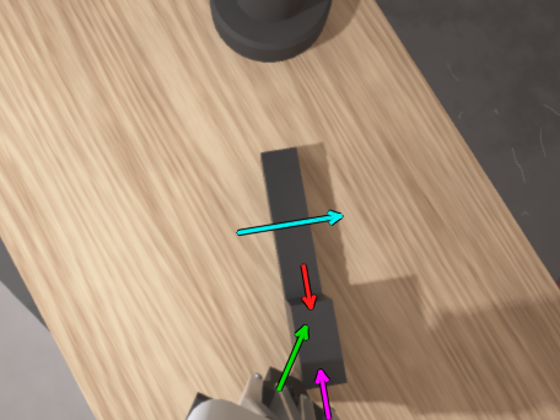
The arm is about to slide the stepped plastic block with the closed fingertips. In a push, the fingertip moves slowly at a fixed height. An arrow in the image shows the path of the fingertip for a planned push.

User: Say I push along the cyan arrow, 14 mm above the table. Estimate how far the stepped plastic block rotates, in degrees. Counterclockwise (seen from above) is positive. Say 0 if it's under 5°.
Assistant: -42

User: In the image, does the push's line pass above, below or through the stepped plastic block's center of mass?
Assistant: Above it

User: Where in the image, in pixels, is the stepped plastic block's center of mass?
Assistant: [302, 284]

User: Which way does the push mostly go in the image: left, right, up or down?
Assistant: right
